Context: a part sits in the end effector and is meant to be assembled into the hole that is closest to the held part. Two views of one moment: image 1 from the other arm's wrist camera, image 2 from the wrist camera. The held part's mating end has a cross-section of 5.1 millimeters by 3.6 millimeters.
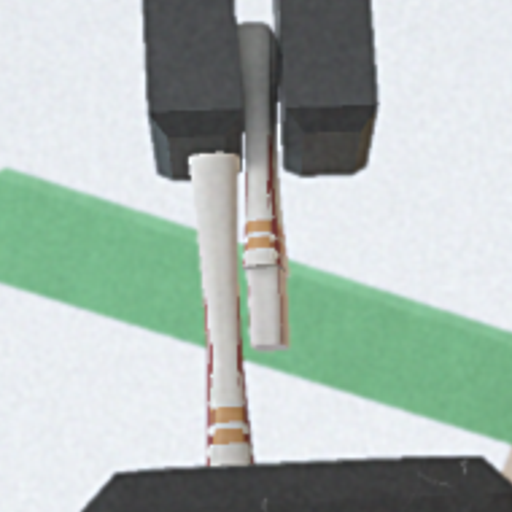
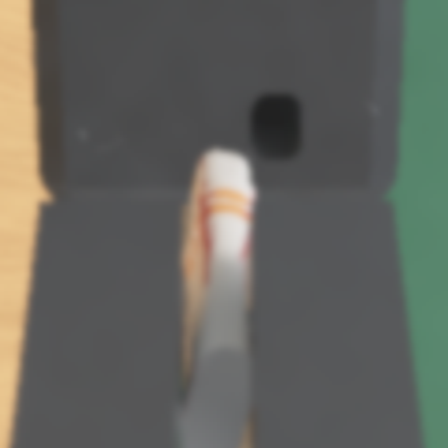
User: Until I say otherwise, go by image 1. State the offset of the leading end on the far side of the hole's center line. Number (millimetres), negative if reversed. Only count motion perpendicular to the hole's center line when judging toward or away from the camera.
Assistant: 0.1
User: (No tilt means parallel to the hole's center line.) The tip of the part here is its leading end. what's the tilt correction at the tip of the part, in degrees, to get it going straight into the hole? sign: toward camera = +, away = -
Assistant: -3°
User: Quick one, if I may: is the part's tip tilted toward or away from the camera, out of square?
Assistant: Toward
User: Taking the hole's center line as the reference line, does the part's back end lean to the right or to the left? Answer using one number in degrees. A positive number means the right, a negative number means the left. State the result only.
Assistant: 0
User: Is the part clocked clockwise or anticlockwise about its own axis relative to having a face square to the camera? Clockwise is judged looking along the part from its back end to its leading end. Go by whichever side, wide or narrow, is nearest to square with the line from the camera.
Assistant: Clockwise
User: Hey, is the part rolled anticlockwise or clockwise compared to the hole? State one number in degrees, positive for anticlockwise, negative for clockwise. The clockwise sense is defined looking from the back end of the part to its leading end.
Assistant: -12
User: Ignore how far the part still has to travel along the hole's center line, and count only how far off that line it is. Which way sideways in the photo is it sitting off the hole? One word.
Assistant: right
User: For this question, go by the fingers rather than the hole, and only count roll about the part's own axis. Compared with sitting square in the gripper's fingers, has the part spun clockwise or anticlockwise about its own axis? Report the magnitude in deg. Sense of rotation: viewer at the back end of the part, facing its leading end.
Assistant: Clockwise, 12°
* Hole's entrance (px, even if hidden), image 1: (231, 463)
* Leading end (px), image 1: (270, 347)
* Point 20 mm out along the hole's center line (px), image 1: (220, 263)
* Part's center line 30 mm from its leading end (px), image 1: (256, 46)
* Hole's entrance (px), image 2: (276, 127)
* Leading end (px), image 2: (219, 182)
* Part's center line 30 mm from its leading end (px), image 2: (217, 400)
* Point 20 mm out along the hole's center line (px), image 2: (285, 228)
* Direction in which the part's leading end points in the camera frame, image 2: [0.00, -0.49, 0.87]
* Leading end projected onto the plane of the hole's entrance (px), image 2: (219, 127)
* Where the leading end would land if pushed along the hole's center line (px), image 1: (276, 461)
